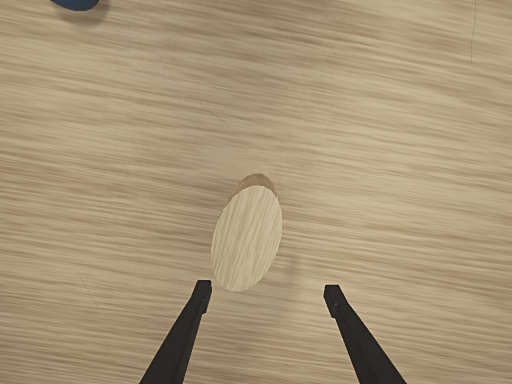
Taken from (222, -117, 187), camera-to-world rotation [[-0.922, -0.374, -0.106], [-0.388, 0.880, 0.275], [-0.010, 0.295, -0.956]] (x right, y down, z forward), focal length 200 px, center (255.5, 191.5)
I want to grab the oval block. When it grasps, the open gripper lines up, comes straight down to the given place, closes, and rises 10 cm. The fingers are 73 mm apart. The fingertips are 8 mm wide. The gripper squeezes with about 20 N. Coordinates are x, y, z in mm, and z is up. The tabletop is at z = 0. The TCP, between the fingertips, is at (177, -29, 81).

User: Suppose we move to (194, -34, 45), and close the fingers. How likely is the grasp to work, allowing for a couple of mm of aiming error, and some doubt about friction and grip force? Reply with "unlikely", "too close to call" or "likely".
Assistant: too close to call
